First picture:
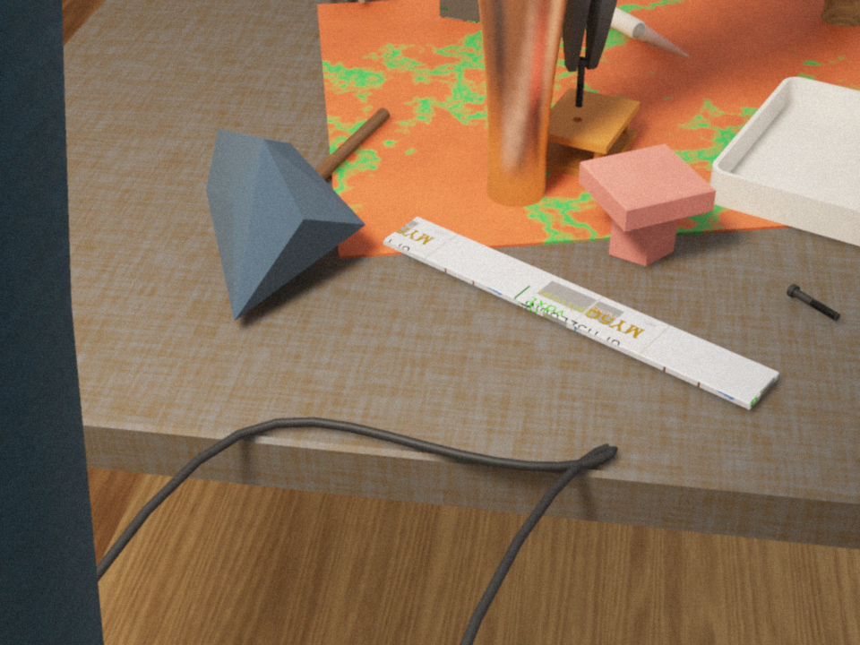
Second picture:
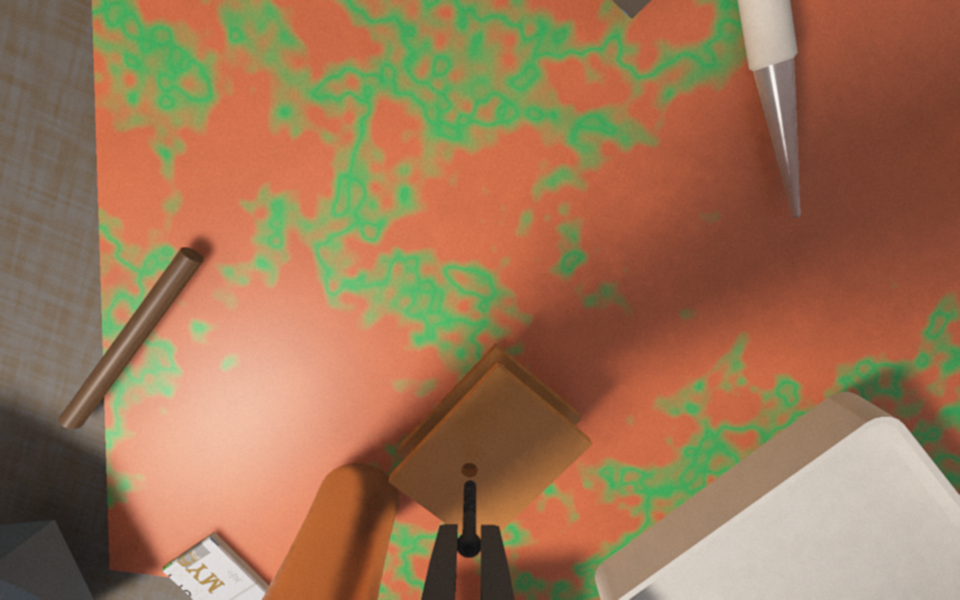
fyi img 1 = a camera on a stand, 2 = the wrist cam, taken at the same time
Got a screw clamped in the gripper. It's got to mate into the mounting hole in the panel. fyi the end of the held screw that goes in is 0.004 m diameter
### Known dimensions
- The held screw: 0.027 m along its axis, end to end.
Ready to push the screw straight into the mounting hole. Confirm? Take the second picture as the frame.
Yes. It's lined up and straight, so push it straight in.
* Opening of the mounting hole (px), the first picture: (577, 119)
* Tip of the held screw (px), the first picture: (578, 106)
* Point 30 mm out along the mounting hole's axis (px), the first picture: (580, 67)
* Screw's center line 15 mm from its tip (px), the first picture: (580, 80)
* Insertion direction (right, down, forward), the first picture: [0.01, 0.79, 0.61]
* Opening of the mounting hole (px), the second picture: (469, 470)
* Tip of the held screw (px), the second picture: (470, 485)
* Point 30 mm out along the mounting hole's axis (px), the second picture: (467, 535)
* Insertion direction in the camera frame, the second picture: [-0.01, -0.26, 0.97]
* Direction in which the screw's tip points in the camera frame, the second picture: [-0.01, -0.26, 0.97]
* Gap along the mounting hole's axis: 8 mm
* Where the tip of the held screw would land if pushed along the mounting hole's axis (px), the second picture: (470, 470)
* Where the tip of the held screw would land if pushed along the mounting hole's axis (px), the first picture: (578, 119)
